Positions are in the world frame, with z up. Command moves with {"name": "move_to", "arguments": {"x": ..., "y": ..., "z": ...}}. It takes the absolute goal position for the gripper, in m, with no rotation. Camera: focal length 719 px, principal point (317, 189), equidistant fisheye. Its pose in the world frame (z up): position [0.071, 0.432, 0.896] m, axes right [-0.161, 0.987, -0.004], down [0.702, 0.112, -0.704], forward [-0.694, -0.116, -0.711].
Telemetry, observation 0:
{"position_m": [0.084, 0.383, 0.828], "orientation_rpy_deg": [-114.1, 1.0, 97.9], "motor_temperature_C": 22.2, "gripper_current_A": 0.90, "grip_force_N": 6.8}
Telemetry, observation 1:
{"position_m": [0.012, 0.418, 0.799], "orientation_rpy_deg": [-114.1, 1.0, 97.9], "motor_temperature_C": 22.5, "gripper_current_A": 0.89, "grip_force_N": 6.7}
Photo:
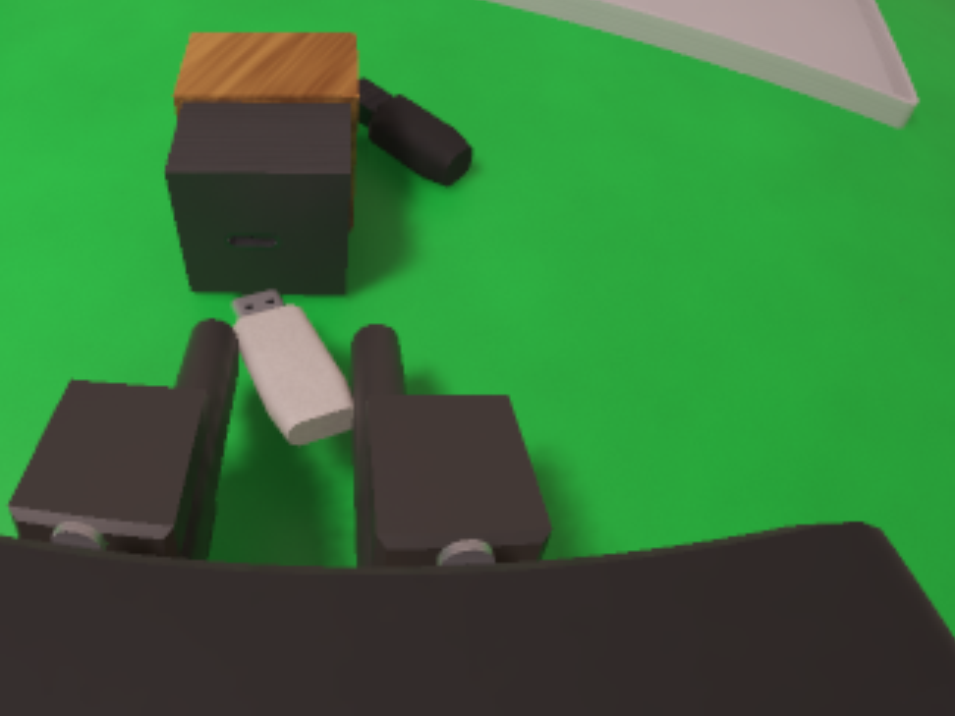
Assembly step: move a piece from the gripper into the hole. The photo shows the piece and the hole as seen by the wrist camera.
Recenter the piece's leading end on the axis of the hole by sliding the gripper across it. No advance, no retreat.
{"name": "move_to", "arguments": {"x": 0.012, "y": 0.417, "z": 0.800}}
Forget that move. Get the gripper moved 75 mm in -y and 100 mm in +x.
{"name": "move_to", "arguments": {"x": 0.112, "y": 0.343, "z": 0.799}}
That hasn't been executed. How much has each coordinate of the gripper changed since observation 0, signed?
[-0.072, 0.035, -0.029]
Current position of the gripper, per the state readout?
[0.012, 0.418, 0.799]
